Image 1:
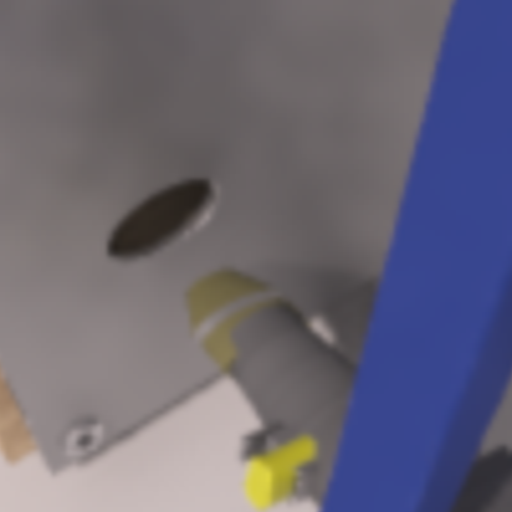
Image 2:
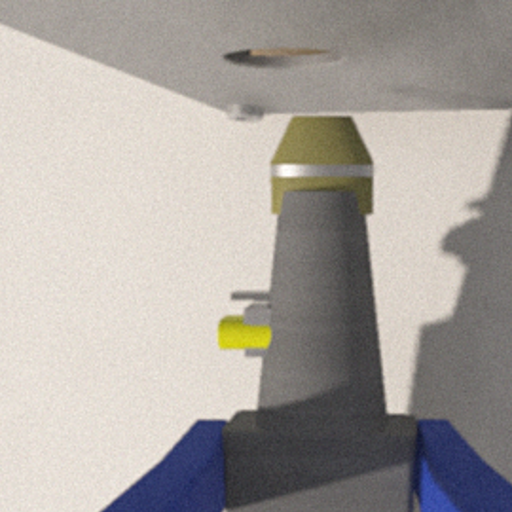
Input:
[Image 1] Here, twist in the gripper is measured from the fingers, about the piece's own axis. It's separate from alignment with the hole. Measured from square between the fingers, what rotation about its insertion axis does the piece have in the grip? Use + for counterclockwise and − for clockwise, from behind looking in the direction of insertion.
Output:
6°

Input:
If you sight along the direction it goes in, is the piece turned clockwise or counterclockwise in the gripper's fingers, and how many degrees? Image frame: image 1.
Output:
Counterclockwise, 6 degrees

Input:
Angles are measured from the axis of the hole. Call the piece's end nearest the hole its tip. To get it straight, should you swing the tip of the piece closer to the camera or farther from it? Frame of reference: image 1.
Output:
farther

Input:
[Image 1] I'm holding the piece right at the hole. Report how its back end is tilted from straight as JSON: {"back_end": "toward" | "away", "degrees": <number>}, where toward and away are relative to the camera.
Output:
{"back_end": "away", "degrees": 6}

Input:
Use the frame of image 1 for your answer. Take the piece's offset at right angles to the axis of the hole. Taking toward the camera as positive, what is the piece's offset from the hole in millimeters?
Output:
-9 mm

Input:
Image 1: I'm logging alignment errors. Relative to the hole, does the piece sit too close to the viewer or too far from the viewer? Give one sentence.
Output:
It sits too far from the viewer.

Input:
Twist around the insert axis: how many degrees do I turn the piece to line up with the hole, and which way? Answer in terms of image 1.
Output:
17°, counterclockwise
